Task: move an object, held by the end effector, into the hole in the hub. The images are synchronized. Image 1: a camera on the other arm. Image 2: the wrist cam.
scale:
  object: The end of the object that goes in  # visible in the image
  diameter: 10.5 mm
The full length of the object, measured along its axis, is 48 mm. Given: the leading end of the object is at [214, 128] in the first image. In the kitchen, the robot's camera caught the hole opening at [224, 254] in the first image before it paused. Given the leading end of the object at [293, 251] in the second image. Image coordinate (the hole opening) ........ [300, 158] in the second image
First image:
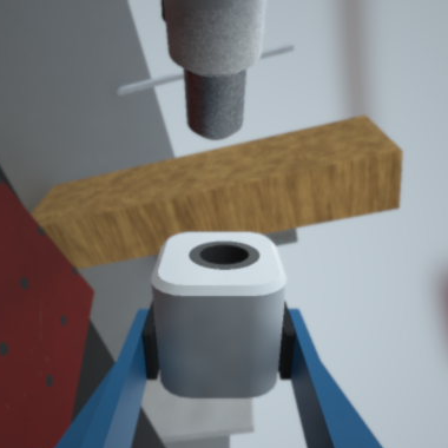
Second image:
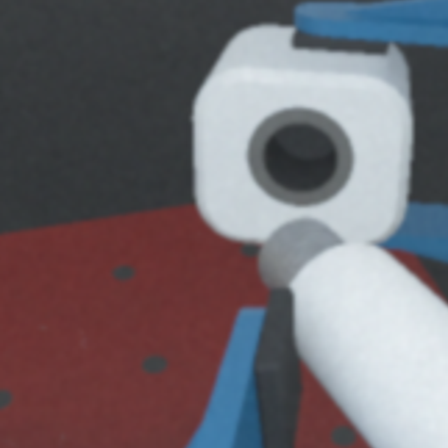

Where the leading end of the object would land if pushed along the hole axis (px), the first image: [215, 256]

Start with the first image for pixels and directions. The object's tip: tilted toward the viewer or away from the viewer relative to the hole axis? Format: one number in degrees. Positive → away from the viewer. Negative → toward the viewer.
+28.3

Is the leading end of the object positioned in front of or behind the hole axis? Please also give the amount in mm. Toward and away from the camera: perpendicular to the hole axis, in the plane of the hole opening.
1.4 mm in front

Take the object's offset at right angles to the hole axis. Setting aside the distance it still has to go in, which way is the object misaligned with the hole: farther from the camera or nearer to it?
Nearer
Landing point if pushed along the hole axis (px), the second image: [309, 171]
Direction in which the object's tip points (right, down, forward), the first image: [-0.01, 0.55, 0.83]
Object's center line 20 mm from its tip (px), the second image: [368, 329]
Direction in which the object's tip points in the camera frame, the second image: [-0.49, -0.41, 0.77]
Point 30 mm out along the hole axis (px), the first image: [225, 107]
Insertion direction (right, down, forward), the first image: [0.00, 0.88, 0.47]
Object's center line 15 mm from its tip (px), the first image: [215, 43]

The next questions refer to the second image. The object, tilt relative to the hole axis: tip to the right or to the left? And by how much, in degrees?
27.8° left
